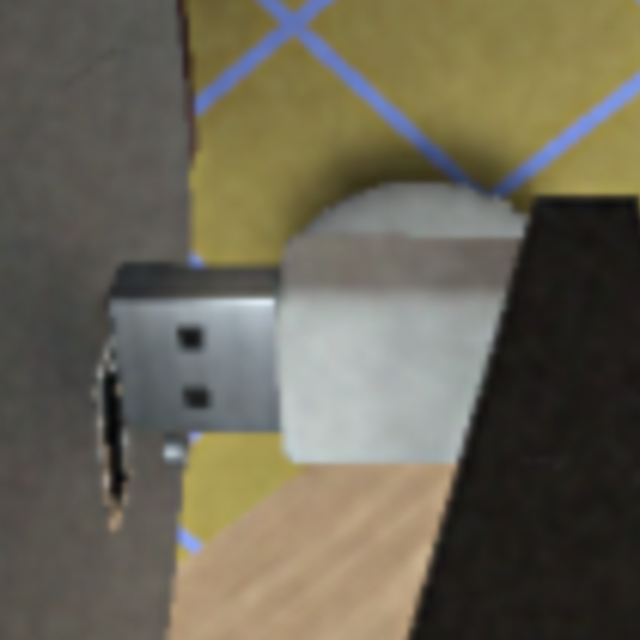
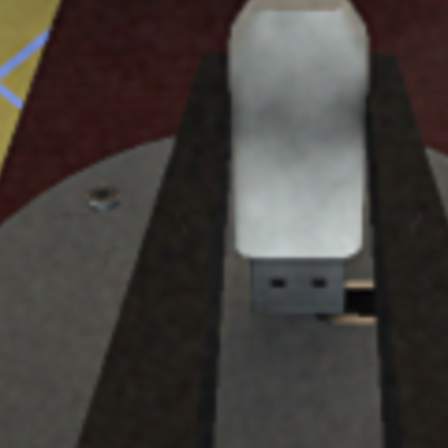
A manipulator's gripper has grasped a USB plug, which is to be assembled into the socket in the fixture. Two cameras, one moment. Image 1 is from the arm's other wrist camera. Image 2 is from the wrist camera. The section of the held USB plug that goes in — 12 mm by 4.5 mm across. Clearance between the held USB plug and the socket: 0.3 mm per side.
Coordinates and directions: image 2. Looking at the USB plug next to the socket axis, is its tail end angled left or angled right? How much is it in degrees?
0°
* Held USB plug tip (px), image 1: (120, 347)
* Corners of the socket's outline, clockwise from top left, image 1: (111, 346), (126, 479), (113, 523), (97, 387)
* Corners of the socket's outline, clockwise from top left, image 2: (322, 286), (416, 289), (418, 318), (322, 315)
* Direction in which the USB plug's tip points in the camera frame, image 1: [-1.00, -0.01, -0.01]
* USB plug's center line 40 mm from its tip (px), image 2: (298, 51)
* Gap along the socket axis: 1.8 mm
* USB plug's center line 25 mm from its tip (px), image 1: (466, 350)
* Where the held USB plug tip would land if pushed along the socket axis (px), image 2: (298, 311)
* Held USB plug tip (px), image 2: (298, 301)
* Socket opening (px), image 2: (369, 302)
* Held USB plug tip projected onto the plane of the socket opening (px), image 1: (95, 347)
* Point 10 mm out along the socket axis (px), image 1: (245, 436)

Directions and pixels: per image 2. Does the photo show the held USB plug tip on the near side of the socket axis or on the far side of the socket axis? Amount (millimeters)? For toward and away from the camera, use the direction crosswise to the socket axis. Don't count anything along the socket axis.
Near side, 2.0 mm

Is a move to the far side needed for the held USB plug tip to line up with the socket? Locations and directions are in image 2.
Yes
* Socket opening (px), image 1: (112, 435)

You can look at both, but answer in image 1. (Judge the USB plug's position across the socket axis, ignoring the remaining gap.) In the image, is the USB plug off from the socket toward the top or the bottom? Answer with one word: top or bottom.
top

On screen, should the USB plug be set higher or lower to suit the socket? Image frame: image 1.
lower
